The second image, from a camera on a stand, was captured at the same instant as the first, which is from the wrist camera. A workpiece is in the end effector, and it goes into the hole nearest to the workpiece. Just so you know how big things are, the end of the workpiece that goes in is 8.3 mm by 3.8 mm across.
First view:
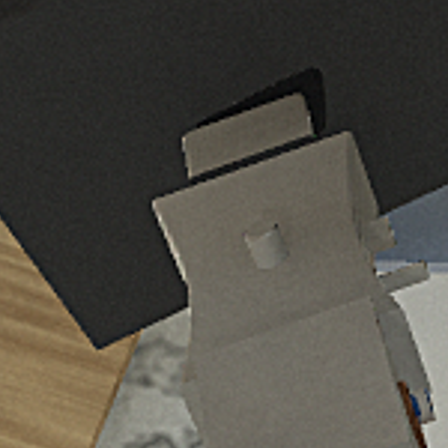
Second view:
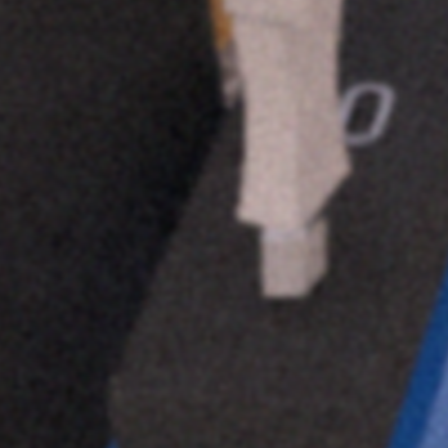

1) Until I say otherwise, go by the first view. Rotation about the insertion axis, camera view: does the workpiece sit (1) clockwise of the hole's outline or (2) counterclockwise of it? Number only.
1
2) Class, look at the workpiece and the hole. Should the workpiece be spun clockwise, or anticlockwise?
anticlockwise
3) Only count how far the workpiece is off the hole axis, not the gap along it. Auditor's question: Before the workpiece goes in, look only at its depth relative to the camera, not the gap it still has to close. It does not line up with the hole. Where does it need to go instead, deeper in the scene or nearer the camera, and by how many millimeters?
Nearer the camera, 0.7 mm
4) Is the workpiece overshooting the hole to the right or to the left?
left
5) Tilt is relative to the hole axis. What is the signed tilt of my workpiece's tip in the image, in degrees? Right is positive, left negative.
-7°
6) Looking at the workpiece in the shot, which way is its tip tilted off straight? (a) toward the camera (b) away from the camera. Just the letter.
b
